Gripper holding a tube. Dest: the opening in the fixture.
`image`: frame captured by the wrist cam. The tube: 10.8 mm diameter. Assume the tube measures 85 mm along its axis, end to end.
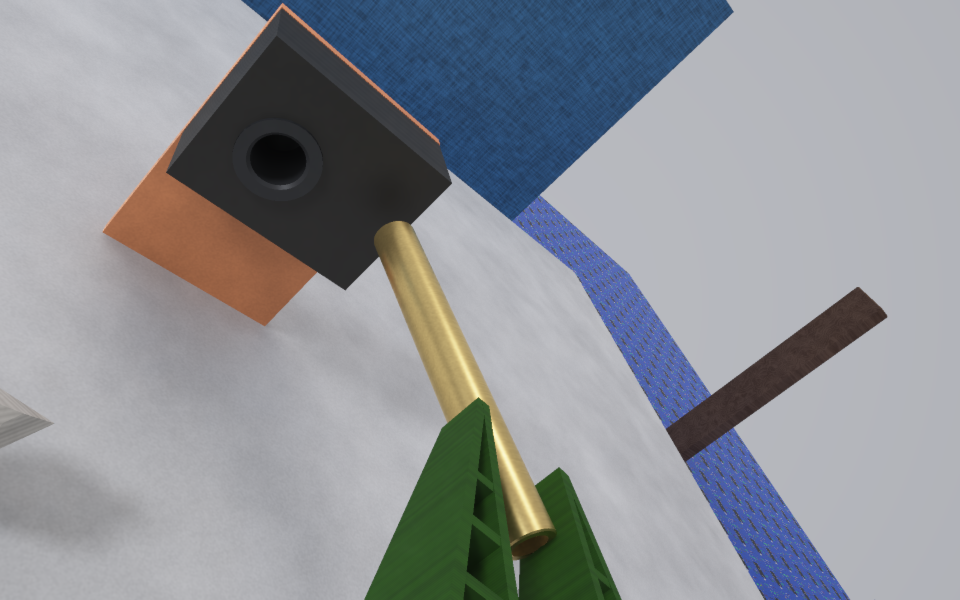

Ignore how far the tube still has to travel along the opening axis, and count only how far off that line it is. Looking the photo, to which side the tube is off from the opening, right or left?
Right
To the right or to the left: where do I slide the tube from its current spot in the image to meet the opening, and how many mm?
To the left, 27.8 mm
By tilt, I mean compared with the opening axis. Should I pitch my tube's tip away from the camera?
Yes.
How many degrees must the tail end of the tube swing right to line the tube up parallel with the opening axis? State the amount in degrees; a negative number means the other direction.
-12
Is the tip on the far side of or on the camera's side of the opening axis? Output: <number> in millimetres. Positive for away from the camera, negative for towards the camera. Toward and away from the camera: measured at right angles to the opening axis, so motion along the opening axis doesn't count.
16.1
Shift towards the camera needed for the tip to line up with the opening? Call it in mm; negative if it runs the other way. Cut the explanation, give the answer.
16.1
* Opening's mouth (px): [278, 161]
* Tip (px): [394, 237]
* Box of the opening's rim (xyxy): [249, 135, 306, 186]
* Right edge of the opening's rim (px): [306, 161]
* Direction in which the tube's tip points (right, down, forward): [-0.35, -0.70, 0.62]
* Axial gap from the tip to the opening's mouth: 10.1 mm
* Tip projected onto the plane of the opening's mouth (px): [391, 218]
